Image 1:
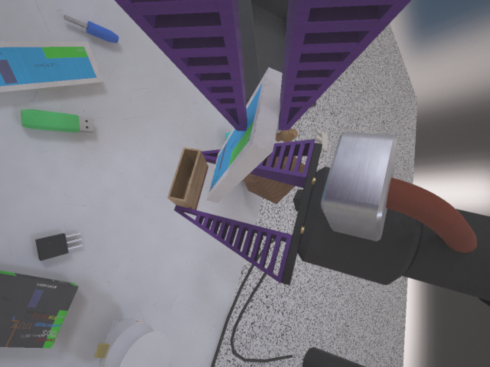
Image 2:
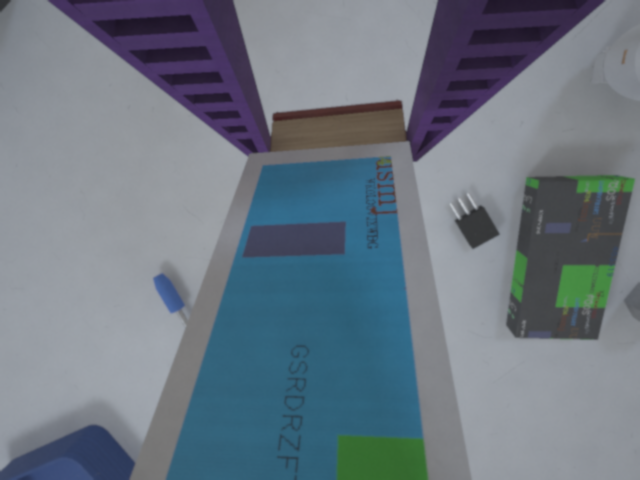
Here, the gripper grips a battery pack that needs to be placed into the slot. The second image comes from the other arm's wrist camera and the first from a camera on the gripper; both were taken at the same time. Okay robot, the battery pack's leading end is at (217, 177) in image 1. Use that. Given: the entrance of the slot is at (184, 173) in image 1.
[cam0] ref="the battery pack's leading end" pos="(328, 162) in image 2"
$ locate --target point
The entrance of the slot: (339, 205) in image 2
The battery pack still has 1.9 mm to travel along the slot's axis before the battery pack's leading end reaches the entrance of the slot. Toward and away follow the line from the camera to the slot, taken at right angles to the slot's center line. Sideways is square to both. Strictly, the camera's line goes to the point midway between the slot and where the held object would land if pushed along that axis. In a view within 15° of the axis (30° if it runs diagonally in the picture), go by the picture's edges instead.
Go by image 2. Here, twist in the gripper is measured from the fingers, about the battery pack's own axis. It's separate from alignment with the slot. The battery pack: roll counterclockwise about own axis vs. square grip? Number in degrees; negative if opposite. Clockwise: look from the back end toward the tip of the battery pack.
-11.4
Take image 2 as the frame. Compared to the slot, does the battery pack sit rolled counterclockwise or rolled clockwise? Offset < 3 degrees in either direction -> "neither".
neither
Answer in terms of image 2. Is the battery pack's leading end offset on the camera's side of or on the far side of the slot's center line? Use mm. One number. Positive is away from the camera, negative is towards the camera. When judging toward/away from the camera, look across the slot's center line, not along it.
-24.7
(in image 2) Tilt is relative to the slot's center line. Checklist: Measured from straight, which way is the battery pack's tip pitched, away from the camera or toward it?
The tip is pitched 21.0° away from the camera.
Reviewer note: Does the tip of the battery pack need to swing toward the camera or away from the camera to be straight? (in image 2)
The tip needs to swing 21.0° toward the camera.
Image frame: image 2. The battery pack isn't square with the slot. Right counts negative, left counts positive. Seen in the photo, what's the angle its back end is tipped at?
3.2°
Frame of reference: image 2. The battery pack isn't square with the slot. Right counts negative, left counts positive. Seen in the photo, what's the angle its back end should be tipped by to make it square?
-3.2°
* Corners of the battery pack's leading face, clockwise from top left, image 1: (218, 153), (228, 157), (217, 203), (206, 200)
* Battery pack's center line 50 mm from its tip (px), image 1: (238, 150)
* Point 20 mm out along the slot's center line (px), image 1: (175, 161)
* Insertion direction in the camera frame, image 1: [0.06, 0.33, 0.94]
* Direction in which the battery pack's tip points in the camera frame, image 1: [-0.30, 0.27, 0.91]
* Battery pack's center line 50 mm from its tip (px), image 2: (307, 390)
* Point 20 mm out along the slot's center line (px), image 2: (341, 271)
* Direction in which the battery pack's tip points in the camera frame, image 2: [0.07, -0.73, 0.68]
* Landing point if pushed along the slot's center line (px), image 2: (328, 155)
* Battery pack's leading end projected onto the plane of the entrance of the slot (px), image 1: (218, 178)
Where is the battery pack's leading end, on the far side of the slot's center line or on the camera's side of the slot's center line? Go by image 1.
Camera's side
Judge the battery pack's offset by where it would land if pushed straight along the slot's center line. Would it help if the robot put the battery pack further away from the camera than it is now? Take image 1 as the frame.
Yes
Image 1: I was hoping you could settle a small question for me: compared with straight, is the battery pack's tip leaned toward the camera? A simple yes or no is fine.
No
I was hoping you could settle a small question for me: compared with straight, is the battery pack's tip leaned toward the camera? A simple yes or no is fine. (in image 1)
No
